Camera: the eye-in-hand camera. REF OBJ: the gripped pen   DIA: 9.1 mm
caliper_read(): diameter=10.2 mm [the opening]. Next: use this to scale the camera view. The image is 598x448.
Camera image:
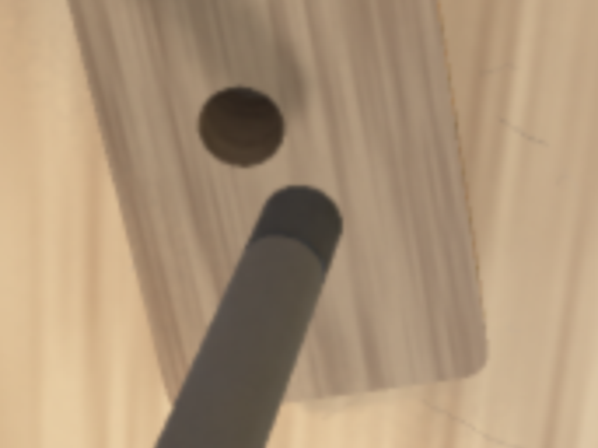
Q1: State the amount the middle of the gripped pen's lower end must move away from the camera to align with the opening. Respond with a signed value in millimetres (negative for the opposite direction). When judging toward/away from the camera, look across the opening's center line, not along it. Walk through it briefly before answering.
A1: Leading end at (303, 217), opening at (241, 127)
Gap along the axis ≈ 16.3 mm
Pushed straight in, it lands at (309, 163)
Its miss has a component of 25.0 px away from the camera
Scale that way ≈ 7.84 px/mm
Offset = 25.0 / 7.84 = 3.2 mm
Final answer: -3.2

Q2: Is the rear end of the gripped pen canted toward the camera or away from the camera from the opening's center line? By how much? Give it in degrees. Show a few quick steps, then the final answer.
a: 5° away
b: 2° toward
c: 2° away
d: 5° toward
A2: Leading end at (303, 217)
30 mm back along its center line: (247, 357)
If it were straight, that would be at (291, 341)
The difference has a component of 24.1 px away from the camera
At about 9.14 px/mm, that's 24.1 / 9.14 = 2.6 mm
Its rear end leans asin(2.6 / 30) = 5° that way, so its leading end points toward the camera
Final answer: a

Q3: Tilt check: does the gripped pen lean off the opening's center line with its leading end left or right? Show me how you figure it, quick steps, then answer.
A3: Leading end at (303, 217)
30 mm back along its center line: (247, 357)
If it were straight, that would be at (291, 341)
The difference has a component of 41.3 px left
At about 10.51 px/mm, that's 41.3 / 10.51 = 3.9 mm
Its rear end leans asin(3.9 / 30) = 7° that way, so its leading end points right
Final answer: right

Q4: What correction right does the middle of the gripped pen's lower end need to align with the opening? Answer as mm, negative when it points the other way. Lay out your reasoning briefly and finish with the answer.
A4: Leading end at (303, 217), opening at (241, 127)
Gap along the axis ≈ 16.3 mm
Pushed straight in, it lands at (309, 163)
Its miss has a component of 72.3 px right
Scale that way ≈ 8.55 px/mm
Offset = 72.3 / 8.55 = 8.5 mm
Final answer: -8.5

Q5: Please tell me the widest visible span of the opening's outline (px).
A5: 88 px

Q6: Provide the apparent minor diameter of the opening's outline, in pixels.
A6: 80 px

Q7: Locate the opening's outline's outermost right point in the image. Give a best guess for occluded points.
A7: (284, 134)

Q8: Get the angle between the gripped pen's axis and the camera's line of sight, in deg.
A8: 29°

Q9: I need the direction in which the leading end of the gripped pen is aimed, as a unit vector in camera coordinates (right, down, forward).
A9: [0.04, -0.52, 0.86]

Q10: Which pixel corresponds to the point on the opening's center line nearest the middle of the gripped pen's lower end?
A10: (231, 179)
